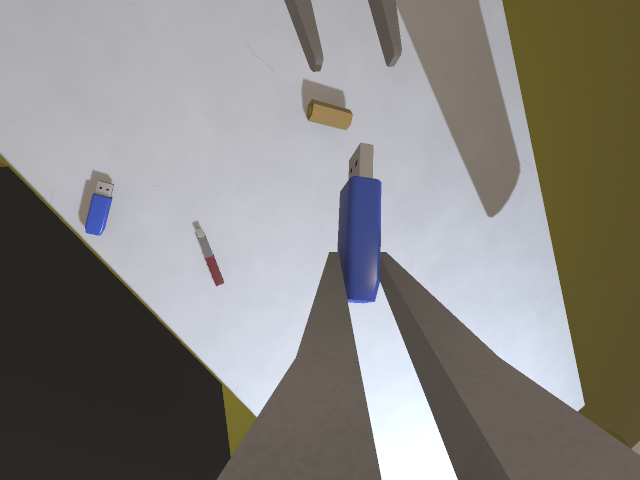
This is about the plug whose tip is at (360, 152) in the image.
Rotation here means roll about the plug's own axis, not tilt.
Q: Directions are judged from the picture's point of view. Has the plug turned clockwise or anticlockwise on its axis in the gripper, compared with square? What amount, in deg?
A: clockwise, 12°
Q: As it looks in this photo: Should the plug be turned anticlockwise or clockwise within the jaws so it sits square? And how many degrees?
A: anticlockwise, 12°
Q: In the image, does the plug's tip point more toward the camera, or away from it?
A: away
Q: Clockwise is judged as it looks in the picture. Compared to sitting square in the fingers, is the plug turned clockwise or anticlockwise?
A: clockwise
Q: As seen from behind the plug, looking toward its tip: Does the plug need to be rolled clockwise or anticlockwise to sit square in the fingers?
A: anticlockwise
